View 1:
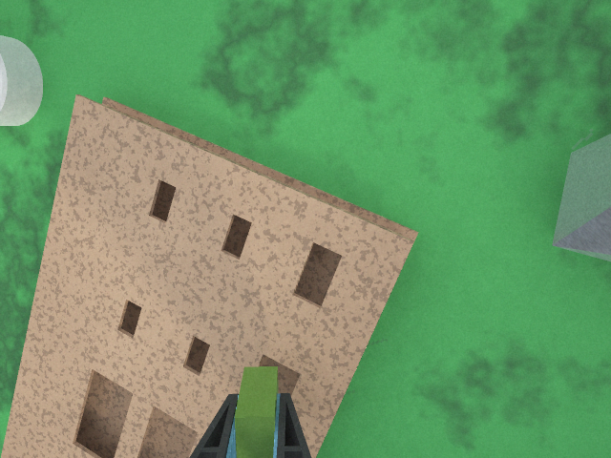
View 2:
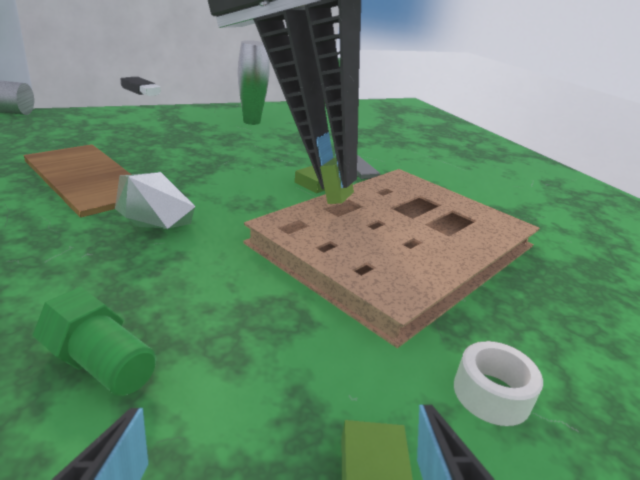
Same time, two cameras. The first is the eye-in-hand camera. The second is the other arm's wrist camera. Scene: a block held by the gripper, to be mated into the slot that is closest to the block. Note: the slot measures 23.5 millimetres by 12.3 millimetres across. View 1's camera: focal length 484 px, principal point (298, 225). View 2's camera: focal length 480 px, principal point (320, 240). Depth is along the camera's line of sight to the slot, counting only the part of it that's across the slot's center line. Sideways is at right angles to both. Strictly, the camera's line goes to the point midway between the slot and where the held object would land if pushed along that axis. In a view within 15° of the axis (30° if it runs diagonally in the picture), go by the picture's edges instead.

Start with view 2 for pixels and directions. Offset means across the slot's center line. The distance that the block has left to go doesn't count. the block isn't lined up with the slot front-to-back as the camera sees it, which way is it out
forward, toward the camera

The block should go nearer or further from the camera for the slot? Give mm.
Further, 2.9 mm.

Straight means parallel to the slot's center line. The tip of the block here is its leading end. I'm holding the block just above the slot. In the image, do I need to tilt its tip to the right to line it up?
No

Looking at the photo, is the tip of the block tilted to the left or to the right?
To the right.

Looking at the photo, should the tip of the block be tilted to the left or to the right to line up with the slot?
To the left.

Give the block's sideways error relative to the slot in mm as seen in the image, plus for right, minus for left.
-2.2 mm

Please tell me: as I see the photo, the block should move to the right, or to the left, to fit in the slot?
To the right

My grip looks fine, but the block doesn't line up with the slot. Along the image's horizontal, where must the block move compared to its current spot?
To the right of it.

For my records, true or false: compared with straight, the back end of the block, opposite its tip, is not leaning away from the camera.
False
